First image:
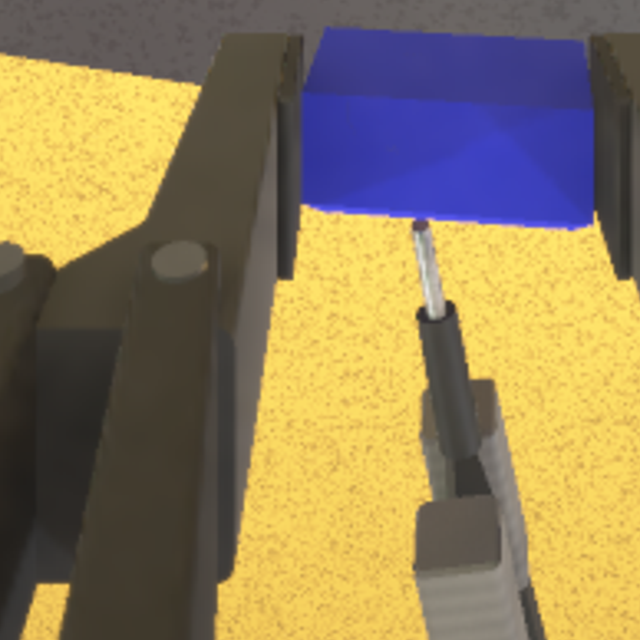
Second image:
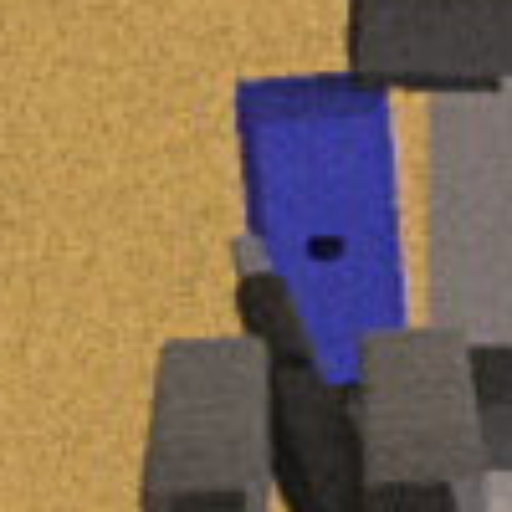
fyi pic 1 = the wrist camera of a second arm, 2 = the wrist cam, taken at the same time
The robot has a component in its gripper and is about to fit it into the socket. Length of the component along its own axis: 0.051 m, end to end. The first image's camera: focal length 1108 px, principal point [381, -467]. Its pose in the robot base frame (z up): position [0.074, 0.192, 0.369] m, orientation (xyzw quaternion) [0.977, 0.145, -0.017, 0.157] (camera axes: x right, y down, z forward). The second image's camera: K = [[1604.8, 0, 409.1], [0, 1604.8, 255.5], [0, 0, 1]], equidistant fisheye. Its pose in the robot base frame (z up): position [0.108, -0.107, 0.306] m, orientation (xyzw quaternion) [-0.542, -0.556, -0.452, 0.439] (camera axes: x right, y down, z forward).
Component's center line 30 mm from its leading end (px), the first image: [464, 464]
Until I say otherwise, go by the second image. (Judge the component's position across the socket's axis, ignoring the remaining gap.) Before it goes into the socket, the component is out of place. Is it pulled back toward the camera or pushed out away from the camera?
Pulled back
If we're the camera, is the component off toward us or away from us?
toward us
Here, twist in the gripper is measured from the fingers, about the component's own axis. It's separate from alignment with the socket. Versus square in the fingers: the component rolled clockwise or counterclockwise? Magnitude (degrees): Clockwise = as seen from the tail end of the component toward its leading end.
Unclear from this view: somewhere between 42 deg clockwise and 7 deg clockwise. I'd look again from closer, or from another side.
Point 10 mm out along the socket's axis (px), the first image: [448, 265]
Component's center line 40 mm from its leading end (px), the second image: [316, 458]
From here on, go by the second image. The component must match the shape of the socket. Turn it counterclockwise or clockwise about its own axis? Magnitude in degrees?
Unclear from this view: probably between 1 deg counterclockwise and 36 deg counterclockwise. A closer look or another angle would help.
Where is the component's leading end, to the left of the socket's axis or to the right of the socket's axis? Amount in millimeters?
Left, 9 mm
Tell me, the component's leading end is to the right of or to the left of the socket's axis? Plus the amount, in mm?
Left, 9 mm
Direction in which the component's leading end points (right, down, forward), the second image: [-0.24, -0.47, 0.85]
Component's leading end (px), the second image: [245, 245]
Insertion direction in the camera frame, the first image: [0.00, -1.00, -0.01]
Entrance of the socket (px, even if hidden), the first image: [448, 188]
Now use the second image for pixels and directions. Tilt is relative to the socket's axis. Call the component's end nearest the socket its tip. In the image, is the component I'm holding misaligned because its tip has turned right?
No
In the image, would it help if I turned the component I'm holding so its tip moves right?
Yes
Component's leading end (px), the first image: [420, 225]
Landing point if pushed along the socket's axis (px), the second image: [246, 218]
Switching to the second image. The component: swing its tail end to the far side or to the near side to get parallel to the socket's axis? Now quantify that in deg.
Near side, 12 deg
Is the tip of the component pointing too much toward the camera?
Yes
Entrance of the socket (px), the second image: [325, 248]
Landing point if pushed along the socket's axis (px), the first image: [420, 148]
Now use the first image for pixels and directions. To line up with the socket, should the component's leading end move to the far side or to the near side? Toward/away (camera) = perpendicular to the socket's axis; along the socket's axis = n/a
Near side
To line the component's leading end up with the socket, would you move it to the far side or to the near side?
Near side
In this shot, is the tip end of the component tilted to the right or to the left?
It's tilted to the left.
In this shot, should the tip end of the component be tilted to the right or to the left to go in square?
It should be tilted to the right.
